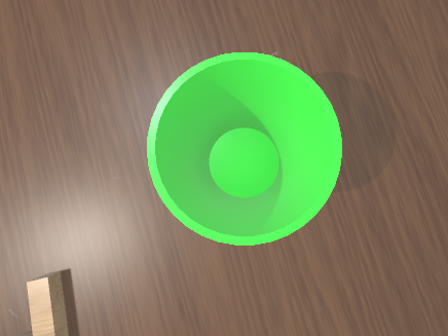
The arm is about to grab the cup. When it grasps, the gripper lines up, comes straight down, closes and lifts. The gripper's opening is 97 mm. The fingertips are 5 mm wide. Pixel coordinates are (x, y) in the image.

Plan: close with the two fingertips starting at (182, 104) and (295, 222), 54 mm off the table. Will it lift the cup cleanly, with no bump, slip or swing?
Yes
